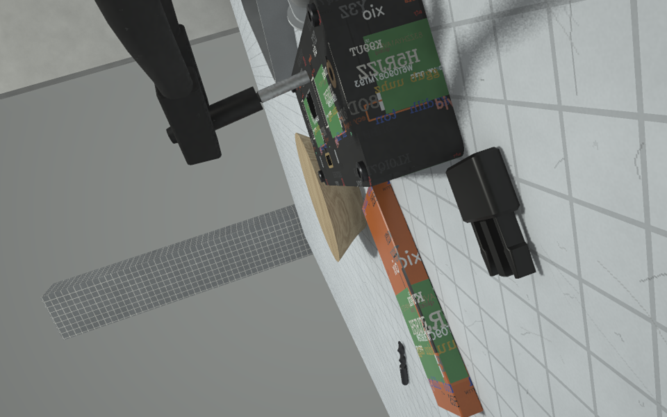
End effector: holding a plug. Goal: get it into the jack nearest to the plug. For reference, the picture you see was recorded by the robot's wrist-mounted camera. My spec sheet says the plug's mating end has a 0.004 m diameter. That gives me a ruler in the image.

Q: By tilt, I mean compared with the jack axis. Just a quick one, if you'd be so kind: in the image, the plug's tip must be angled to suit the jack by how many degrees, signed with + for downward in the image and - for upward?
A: +7°
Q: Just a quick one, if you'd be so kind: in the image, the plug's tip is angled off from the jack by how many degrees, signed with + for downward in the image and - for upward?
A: -7°
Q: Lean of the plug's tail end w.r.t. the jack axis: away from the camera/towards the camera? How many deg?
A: away, 2 degrees
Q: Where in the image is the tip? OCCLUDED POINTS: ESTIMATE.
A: [309, 75]
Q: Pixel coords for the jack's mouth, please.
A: [331, 74]
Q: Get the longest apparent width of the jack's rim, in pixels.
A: 14 px
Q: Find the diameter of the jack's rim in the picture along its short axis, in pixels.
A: 3 px
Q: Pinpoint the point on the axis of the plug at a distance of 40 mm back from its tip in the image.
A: [194, 125]
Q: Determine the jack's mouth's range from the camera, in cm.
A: 16.2 cm
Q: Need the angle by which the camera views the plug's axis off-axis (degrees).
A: 84 degrees
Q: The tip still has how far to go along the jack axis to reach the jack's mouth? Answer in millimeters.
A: 7 mm
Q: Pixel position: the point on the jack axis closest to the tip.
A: [310, 80]
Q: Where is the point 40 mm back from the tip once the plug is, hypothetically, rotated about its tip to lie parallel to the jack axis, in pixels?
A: [188, 111]
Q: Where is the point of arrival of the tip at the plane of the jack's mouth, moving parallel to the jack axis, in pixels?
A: [330, 68]
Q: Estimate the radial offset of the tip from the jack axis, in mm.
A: 2 mm
